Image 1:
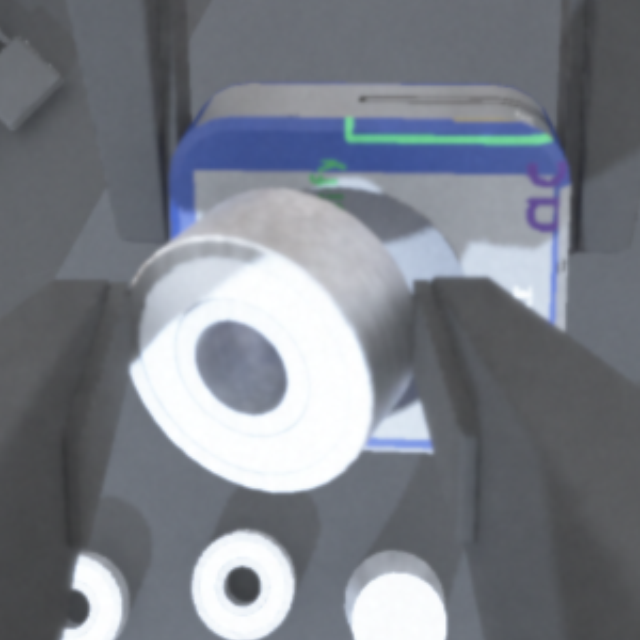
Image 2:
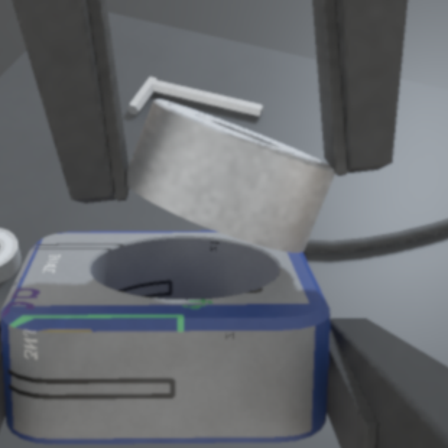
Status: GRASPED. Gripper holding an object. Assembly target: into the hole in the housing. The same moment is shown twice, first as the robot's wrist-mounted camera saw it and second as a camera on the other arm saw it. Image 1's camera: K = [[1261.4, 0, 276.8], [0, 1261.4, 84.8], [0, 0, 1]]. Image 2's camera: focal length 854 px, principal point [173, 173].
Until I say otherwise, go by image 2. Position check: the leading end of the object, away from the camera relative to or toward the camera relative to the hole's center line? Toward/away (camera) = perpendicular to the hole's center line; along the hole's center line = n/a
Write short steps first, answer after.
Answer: Image 2: leading end at [214, 213], hole at [184, 264]
Image 1: leading end at [296, 310], hole at [340, 307]
Let g be the gap along the axis, d the offset away from image 2's camera, and s the offset to the right in image 2
s ≈ 4.1 mm
In image 2 it looks 7.0 mm out along the axis: 0.94 g + 0.33 d - 0.01 s = 7.0
In image 1 it looks 0.9 mm out along the axis: 0.41 g + 0.91 d + 0.08 s = 0.9
Solving: g = 8.6 mm, d = -3.3 mm
=> toward

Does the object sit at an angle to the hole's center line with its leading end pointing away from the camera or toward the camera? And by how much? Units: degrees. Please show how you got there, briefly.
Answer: If it were straight, the object would be seen about 74° from end-on
It's seen about 81° from end-on
Its tail end leans 81 - 74 = 7° away from the camera, so its leading end points toward the camera
=> toward, 7°

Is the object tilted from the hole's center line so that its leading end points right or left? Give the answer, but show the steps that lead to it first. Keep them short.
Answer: Leading end at [214, 213]
10 mm back along its center line: [240, 144]
If it were straight, that would be at [214, 141]
The difference has a component of 26.5 px right
At about 7.45 px/mm, that's 26.5 / 7.45 = 3.6 mm
Its tail end leans asin(3.6 / 10) = 21° that way, so its leading end points left
=> left

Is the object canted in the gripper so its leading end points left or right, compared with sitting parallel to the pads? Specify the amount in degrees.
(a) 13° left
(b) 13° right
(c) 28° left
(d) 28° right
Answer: c
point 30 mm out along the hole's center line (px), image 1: [320, 456]
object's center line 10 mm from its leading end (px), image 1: [248, 359]
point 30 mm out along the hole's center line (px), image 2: [184, 52]
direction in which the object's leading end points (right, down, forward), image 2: [-0.36, 0.93, 0.12]
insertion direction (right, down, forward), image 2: [0.00, 0.97, 0.23]
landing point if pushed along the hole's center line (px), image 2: [213, 272]
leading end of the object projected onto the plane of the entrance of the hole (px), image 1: [303, 277]

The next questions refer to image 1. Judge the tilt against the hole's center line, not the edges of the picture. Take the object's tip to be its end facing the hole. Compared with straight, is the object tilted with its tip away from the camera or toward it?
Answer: It's tilted with its tip toward the camera.

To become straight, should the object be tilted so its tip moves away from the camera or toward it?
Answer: It should be tilted so its tip moves away from the camera.

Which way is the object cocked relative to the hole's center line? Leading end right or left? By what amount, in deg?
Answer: right, 20°

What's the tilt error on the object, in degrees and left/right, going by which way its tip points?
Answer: 20° right
